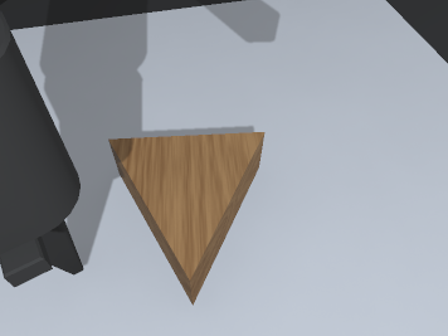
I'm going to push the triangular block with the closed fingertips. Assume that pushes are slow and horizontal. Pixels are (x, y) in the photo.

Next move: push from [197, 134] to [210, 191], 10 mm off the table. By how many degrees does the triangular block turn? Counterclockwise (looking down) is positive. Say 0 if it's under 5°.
-32
